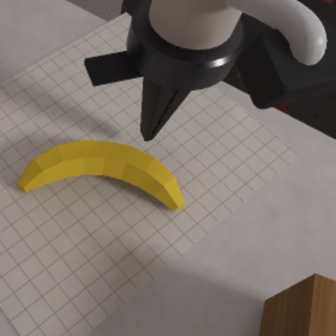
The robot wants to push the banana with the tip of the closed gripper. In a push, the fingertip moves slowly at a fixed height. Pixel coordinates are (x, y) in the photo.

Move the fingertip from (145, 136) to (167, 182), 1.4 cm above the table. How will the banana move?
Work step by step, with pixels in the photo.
In the photo, it goes mostly down.
The center of mass is at (102, 166).
The push's line passes right of the center of mass.
Pushing down, right of the center of mass, turns it clockwise.
Answer: It slides, and turns clockwise by about 10° (seen from above).
